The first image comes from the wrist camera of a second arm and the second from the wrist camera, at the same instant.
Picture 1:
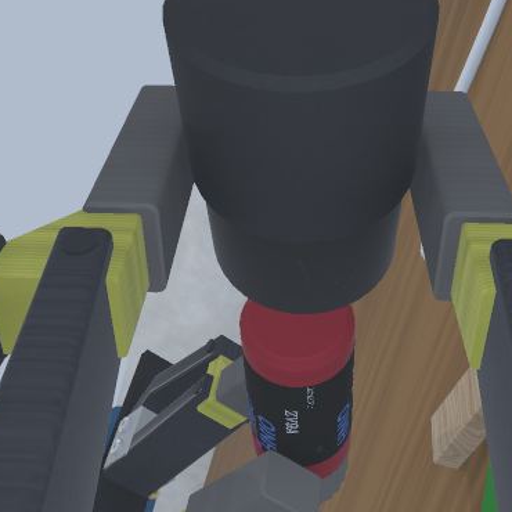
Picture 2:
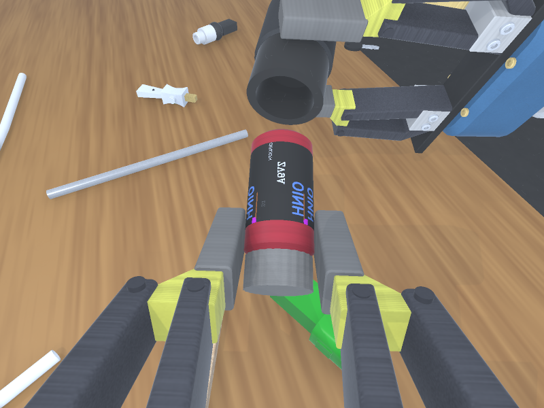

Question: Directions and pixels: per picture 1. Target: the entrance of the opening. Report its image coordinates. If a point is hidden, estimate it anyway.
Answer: (304, 230)

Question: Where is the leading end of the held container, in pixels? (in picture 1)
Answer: (296, 314)

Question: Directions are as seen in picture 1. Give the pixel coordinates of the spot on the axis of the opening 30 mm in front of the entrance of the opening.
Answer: (305, 307)

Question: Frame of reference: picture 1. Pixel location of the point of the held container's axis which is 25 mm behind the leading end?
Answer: (299, 380)

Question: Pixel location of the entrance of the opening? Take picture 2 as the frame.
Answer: (284, 99)

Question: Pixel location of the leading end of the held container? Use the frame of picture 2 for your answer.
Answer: (281, 144)

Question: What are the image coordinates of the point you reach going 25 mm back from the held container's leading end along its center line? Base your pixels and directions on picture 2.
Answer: (280, 197)

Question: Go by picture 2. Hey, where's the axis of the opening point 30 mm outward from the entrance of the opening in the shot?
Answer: (272, 151)

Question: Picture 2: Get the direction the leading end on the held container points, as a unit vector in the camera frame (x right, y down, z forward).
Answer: [0.04, -0.91, 0.41]

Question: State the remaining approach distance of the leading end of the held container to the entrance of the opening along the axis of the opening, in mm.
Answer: 26.7 mm

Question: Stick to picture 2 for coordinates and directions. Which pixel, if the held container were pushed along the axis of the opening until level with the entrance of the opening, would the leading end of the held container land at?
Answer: (292, 98)

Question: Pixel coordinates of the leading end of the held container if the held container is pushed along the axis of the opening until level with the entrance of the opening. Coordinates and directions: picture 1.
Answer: (294, 244)

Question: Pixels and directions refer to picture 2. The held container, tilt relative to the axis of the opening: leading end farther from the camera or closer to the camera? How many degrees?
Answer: 1° closer

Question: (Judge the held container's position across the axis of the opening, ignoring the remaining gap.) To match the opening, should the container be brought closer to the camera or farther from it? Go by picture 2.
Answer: Farther

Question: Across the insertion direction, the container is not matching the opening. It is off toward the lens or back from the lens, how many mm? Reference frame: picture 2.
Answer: Toward the lens, 1.9 mm.

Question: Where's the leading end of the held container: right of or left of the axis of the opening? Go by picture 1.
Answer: left
